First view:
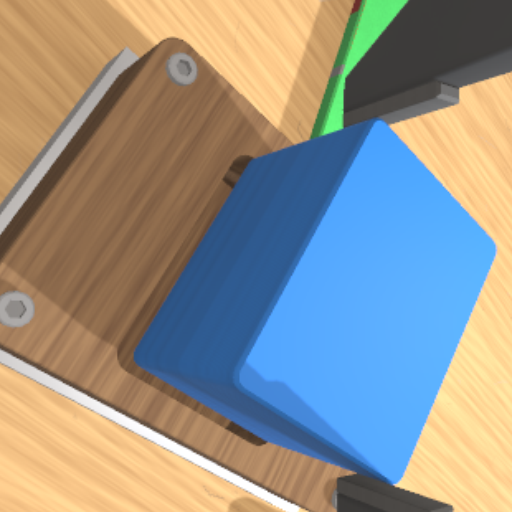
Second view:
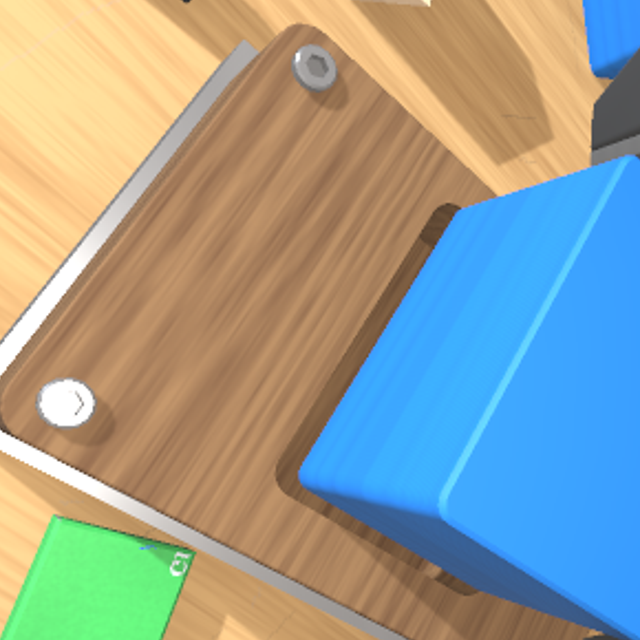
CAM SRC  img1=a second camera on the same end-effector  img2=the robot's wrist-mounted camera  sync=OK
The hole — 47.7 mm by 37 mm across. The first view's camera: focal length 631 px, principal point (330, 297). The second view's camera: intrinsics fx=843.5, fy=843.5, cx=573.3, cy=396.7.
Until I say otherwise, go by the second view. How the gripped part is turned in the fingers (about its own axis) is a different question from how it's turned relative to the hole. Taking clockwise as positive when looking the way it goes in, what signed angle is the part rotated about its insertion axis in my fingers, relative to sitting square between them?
32°
